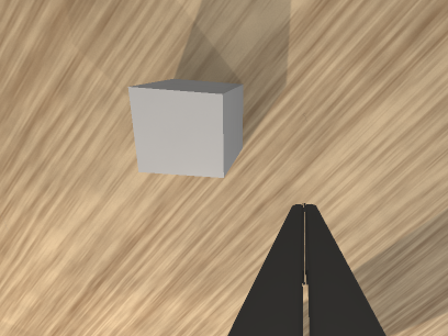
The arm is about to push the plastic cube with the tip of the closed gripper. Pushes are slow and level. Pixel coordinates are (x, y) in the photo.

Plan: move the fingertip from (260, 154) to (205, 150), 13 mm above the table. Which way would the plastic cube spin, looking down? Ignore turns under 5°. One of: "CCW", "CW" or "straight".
CW
